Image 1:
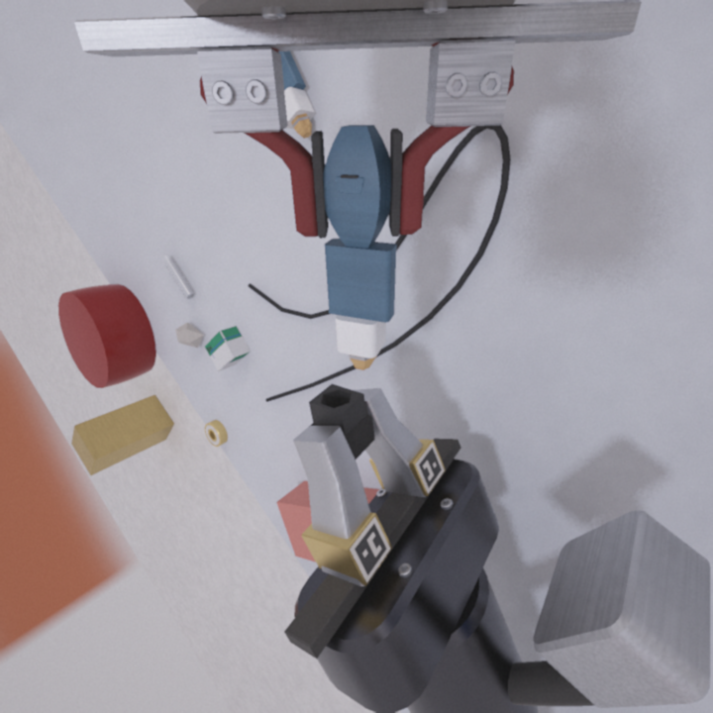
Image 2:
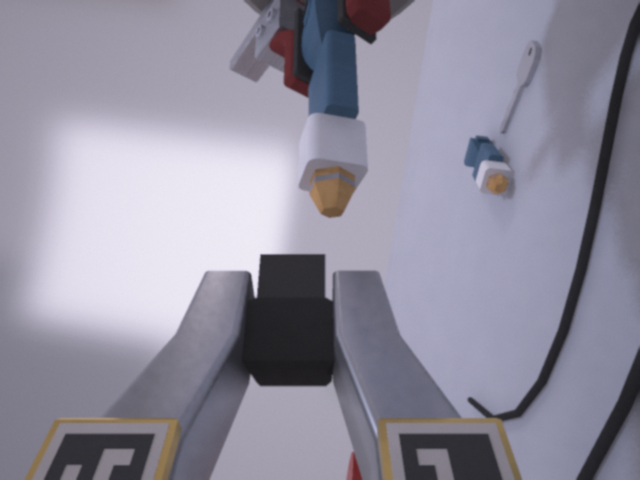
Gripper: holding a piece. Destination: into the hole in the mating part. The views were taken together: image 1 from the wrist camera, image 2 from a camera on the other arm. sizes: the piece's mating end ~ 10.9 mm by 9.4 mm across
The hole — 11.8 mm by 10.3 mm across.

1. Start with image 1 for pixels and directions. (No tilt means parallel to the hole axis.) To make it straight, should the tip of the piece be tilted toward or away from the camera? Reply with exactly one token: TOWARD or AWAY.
TOWARD
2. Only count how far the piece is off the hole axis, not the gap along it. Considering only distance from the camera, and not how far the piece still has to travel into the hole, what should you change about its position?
Move it closer to the camera
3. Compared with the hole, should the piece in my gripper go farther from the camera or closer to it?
It should go closer to the camera.
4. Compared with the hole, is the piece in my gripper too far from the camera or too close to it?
It's too far from the camera.
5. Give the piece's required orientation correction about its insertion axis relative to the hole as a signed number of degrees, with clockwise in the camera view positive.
14°
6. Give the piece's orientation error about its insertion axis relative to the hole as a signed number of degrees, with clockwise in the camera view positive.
-14°
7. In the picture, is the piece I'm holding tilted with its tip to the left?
Yes
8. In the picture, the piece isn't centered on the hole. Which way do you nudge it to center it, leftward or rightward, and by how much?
Leftward, 11 mm
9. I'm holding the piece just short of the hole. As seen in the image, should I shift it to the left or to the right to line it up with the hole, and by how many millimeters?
To the left, 11 mm
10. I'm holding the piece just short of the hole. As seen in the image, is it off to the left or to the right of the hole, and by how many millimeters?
To the right, 11 mm
